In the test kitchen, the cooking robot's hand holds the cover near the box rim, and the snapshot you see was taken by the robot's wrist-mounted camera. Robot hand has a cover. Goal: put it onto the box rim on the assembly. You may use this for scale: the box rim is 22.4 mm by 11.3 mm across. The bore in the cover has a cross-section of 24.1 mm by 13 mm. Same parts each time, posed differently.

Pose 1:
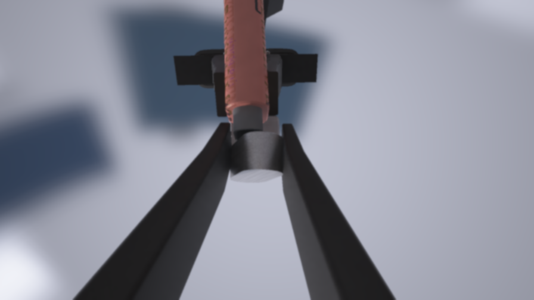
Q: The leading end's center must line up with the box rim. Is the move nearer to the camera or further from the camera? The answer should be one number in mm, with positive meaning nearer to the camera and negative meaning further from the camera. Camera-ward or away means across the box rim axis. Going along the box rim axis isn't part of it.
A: 0.1
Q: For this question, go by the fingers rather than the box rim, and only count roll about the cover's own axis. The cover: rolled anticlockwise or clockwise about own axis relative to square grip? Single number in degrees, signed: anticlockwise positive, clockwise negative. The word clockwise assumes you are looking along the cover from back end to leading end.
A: -24
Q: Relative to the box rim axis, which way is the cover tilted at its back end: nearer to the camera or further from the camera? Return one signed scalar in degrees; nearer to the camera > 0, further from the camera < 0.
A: 5
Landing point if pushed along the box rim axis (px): (255, 136)

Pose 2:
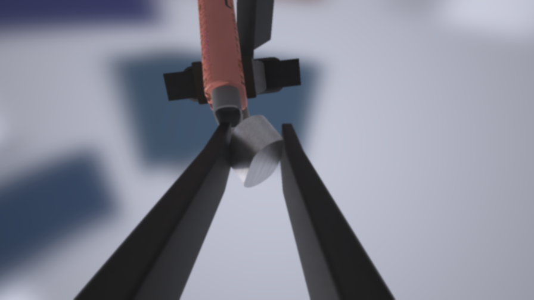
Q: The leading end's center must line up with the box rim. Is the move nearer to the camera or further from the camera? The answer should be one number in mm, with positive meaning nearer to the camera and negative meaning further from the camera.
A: -2.4
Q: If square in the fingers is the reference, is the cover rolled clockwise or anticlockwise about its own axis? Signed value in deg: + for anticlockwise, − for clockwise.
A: -18
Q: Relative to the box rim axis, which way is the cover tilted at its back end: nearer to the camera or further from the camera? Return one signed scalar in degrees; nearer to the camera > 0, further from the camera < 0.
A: 14
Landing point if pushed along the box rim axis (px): (242, 114)

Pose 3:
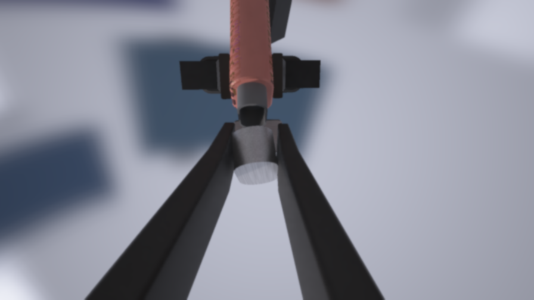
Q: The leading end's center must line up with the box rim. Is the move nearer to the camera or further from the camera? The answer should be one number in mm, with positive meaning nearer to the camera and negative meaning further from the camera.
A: 4.6
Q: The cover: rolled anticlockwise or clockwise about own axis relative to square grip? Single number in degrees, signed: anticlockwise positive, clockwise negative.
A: 4
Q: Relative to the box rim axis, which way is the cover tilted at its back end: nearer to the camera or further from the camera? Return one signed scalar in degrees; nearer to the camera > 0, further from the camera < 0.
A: 6
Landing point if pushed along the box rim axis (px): (253, 122)

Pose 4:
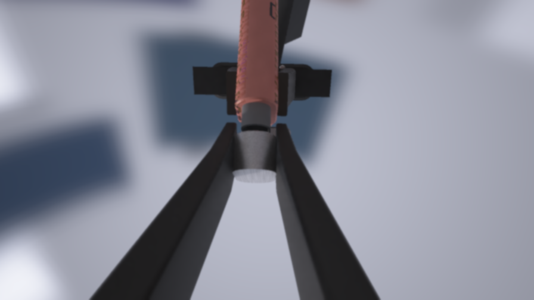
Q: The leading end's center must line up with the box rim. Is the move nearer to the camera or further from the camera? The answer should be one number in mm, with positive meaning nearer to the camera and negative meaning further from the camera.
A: 0.0
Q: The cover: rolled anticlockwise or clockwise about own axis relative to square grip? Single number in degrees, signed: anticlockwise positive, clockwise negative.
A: 0
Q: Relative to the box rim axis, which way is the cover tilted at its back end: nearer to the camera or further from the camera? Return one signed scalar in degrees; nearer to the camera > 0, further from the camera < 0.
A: 0
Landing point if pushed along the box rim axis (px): (256, 134)

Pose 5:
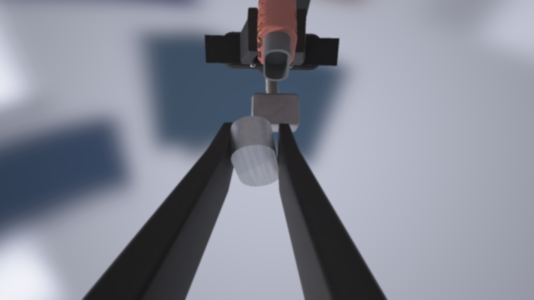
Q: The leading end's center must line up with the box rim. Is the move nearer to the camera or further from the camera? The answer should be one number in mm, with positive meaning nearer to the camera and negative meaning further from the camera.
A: 2.6
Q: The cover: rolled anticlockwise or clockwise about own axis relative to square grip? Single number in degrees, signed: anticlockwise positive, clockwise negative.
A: 9
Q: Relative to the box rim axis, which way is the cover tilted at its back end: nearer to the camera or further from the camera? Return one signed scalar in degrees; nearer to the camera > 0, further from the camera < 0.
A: 21
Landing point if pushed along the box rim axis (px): (256, 69)
